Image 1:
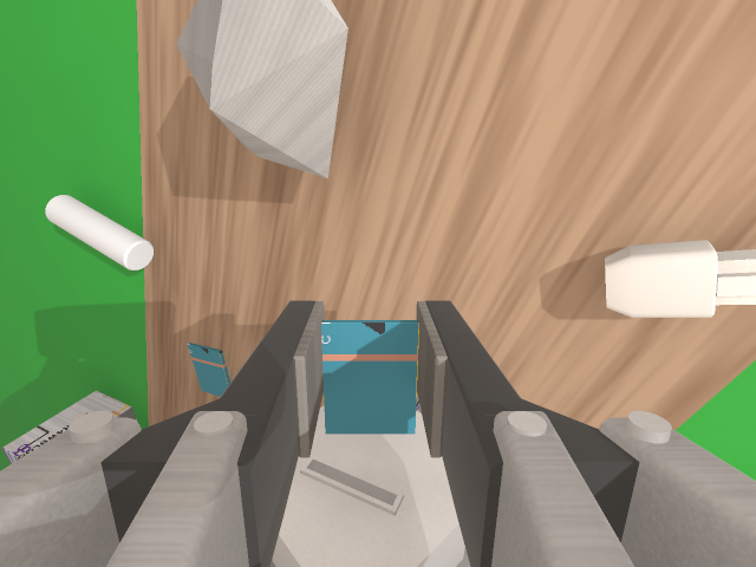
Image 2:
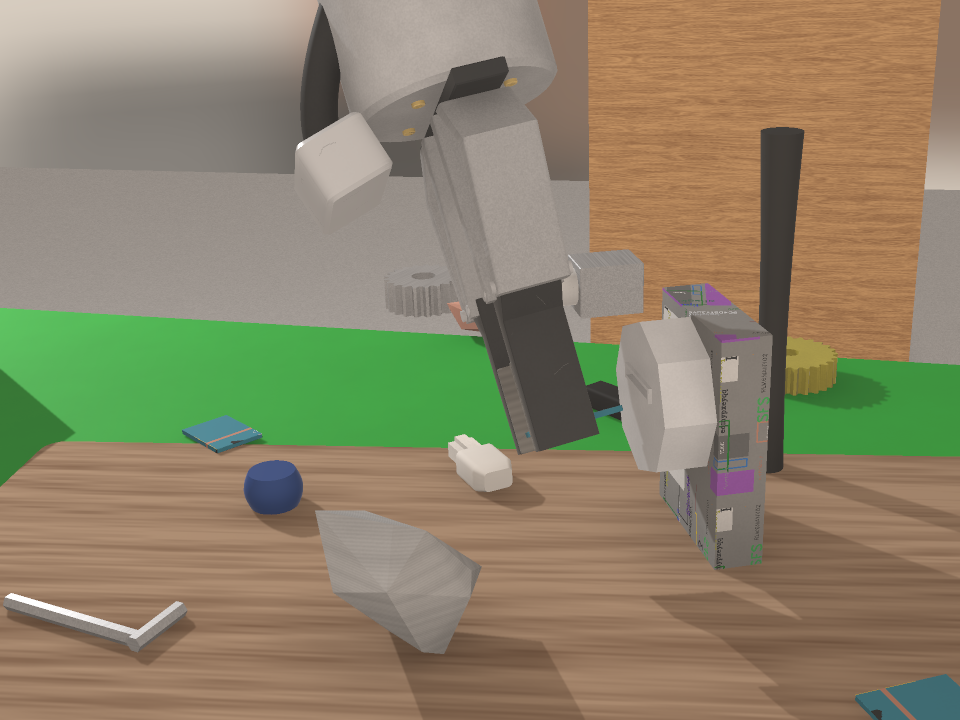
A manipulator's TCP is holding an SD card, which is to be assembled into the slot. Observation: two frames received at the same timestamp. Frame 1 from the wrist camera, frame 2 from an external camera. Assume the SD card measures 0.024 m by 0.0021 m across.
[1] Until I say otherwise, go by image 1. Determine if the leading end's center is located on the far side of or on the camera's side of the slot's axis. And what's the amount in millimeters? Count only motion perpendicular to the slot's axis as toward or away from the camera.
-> 8.6 mm to the far side
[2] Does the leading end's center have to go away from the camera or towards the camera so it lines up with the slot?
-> Towards
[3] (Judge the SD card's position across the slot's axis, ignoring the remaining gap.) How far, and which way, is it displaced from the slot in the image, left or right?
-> 5.4 mm right
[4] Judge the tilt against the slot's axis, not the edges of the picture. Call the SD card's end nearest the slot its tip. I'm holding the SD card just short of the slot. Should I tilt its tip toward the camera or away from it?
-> Away from the camera.
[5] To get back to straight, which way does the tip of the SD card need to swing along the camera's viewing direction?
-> Away from the camera
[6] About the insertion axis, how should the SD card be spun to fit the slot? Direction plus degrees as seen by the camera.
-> CW 26°
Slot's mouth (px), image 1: (350, 481)
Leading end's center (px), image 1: (370, 432)
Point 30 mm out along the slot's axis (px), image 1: (347, 390)
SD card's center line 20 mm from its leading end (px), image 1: (370, 365)
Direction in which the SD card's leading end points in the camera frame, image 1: [0.00, 0.96, 0.29]
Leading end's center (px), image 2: (614, 409)
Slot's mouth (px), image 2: (636, 382)
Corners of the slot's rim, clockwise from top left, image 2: (626, 366), (647, 391), (647, 399), (626, 374)
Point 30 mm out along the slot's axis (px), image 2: (556, 391)
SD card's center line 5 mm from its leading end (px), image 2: (601, 413)
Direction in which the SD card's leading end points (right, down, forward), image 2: [0.95, -0.27, 0.18]
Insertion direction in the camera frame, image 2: [0.98, -0.10, 0.16]
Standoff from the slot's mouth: 8.2 mm
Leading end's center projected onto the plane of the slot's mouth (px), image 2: (635, 407)
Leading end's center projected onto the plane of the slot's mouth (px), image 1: (370, 454)
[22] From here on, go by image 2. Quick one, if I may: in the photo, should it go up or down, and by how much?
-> Up, 8.9 mm
